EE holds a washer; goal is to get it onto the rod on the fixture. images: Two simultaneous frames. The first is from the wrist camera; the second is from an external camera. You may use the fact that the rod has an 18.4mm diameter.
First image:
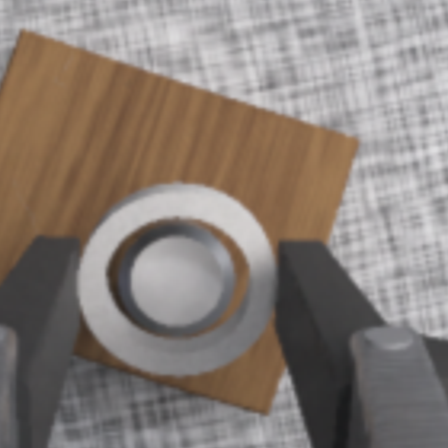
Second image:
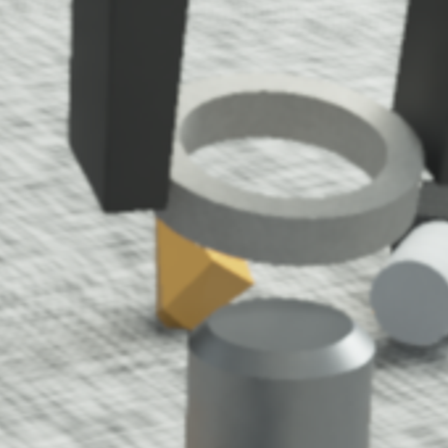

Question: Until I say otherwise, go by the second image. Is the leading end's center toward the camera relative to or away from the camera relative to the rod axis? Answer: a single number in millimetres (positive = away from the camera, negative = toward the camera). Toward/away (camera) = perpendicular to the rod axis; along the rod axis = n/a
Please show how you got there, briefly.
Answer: Leading end at (277, 191), rod at (281, 323)
Gap along the axis ≈ 12.8 mm
Pushed straight on, it lands at (272, 315)
Its miss has a component of 8.2 px away from the camera
Scale that way ≈ 3.76 px/mm
Offset = 8.2 / 3.76 = 2.2 mm
Answer: 2.2

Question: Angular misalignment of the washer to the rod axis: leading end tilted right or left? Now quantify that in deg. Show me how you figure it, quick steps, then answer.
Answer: Leading end at (277, 191)
10 mm back along its center line: (288, 102)
If it were straight, that would be at (280, 93)
The difference has a component of 8.7 px right
At about 10.4 px/mm, that's 8.7 / 10.4 = 0.8 mm
Its rear end leans asin(0.8 / 10) = 5° that way, so its leading end points left
Answer: 5° left

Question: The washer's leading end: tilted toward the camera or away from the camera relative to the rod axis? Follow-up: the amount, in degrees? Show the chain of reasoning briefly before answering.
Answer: If it were straight, the washer would be seen about 71° from end-on
It's seen about 59° from end-on
Its rear end leans 71 - 59 = 12° toward the camera, so its leading end points away from the camera
Answer: 12° away

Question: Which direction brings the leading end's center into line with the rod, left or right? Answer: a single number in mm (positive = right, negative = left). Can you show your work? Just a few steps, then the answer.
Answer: Leading end at (277, 191), rod at (281, 323)
Gap along the axis ≈ 12.8 mm
Pushed straight on, it lands at (272, 315)
Its miss has a component of 8.8 px left
Scale that way ≈ 10.18 px/mm
Offset = 8.8 / 10.18 = 0.9 mm
Answer: 0.9
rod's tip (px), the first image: (176, 281)
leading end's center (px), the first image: (177, 274)
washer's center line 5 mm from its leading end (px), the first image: (178, 285)
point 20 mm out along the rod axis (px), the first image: (178, 296)
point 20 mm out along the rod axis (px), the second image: (288, 128)
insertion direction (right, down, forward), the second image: [-0.03, 0.97, 0.26]
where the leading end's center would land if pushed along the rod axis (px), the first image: (176, 266)
